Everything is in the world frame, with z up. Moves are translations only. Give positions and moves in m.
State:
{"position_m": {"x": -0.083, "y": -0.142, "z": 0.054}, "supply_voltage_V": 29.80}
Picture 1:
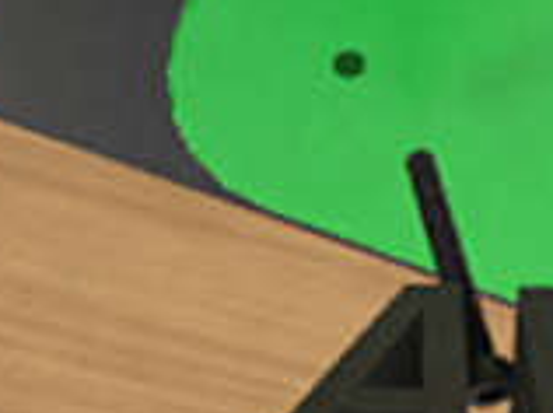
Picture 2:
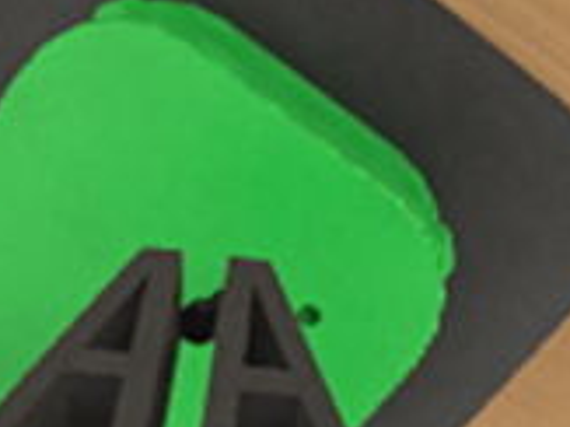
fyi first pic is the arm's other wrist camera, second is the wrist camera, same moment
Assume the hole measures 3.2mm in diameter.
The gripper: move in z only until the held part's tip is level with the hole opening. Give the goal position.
{"x": -0.083, "y": -0.142, "z": 0.049}
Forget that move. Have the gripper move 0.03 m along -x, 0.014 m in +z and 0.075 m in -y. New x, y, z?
{"x": -0.113, "y": -0.217, "z": 0.068}
